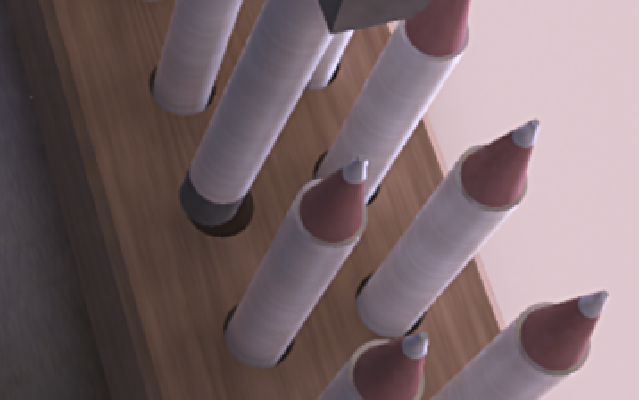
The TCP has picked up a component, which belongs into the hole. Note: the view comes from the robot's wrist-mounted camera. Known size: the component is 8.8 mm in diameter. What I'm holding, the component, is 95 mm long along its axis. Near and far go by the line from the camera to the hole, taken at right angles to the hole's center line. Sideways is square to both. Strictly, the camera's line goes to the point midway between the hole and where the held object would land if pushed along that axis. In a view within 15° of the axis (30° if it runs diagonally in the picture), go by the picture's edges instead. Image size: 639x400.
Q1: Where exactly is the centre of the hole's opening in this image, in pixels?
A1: x=219, y=204
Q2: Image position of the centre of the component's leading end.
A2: x=207, y=200
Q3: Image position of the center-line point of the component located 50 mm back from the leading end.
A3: x=288, y=39
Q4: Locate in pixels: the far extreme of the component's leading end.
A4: x=215, y=180
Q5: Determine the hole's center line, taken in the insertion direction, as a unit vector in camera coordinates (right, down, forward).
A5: [-0.06, 0.42, 0.91]
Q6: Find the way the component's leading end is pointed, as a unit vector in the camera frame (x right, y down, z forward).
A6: [-0.11, 0.44, 0.89]
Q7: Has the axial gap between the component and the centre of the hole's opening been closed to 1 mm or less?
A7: No
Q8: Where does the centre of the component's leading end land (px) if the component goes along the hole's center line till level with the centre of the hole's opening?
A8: x=202, y=213
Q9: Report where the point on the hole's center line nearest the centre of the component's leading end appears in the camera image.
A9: x=225, y=190
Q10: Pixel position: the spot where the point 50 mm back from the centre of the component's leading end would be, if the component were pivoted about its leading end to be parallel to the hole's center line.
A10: x=268, y=46
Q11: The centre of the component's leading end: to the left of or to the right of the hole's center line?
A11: Left
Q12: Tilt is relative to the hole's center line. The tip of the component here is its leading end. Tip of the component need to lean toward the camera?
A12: No
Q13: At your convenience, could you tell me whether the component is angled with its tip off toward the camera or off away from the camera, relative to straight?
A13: Toward
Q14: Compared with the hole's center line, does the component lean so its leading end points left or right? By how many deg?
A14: Left, 2 degrees
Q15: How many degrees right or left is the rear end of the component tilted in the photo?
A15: 2° right.
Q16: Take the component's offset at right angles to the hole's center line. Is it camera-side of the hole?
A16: Yes.
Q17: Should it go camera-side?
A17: No.
